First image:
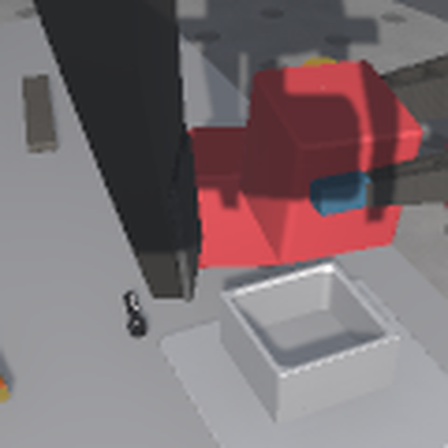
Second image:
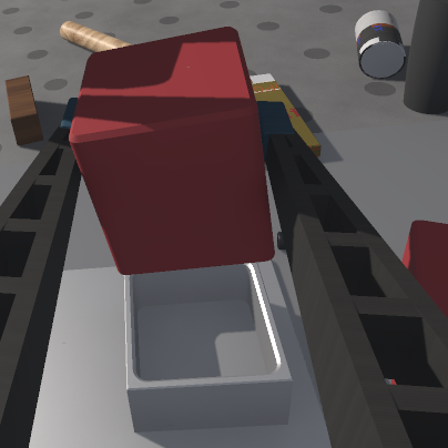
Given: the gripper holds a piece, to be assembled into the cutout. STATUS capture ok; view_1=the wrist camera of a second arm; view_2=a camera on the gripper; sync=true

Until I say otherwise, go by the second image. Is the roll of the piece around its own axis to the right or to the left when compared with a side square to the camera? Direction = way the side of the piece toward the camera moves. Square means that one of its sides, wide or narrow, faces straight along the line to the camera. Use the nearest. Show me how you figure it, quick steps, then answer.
Across its lower end, its midline runs from (126, 222) to (259, 206)
Square to the camera, that would run from (126, 228) to (258, 200)
So it's rolled about 7° to the left
Final answer: left
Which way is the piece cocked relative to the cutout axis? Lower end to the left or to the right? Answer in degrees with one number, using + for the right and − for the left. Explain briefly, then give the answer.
Lower end at (191, 214)
30 mm back along its center line: (171, 131)
If it were straight, that would be at (187, 127)
The difference has a component of 15.5 px to the left
At about 3.95 px/mm, that's 15.5 / 3.95 = 3.9 mm
Its upper end leans asin(3.9 / 30) = 7° that way, so its lower end points to the right
Final answer: 7
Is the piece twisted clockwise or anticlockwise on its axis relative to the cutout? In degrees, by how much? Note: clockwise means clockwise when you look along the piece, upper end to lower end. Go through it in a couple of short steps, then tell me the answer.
Across its lower end, its midline runs from (126, 222) to (259, 206)
Matched to the cutout, that would run from (126, 226) to (258, 202)
So it's rolled about 5° clockwise
Final answer: 5 deg clockwise
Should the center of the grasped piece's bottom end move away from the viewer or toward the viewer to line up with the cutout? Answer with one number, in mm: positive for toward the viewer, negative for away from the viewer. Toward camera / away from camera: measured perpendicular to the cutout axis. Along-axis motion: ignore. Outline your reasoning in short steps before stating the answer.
The second image: lower end at (191, 214), cutout at (197, 314)
The first image: lower end at (314, 215), cutout at (308, 313)
Let g be the gap along the axis, d the offset away from the second image's camera, and s the offset to the right in the second image
s ≈ -0.5 mm
In the second image it looks 27.1 mm out along the axis: 0.6 g + 0.8 d = 27.1
In the first image it looks 32.6 mm out along the axis: 0.76 g - 0.28 d + 0.59 s = 32.6
Solving: g = 43.7 mm, d = 1.1 mm
Final answer: 1.1
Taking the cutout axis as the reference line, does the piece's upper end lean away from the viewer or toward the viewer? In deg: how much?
2 deg toward
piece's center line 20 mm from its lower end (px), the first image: (323, 168)
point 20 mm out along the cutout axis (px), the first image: (311, 270)
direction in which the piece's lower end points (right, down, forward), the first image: [-0.16, 0.69, 0.71]
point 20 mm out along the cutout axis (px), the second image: (195, 273)
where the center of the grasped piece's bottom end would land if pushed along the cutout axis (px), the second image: (195, 312)
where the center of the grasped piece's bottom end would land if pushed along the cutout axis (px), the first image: (306, 315)
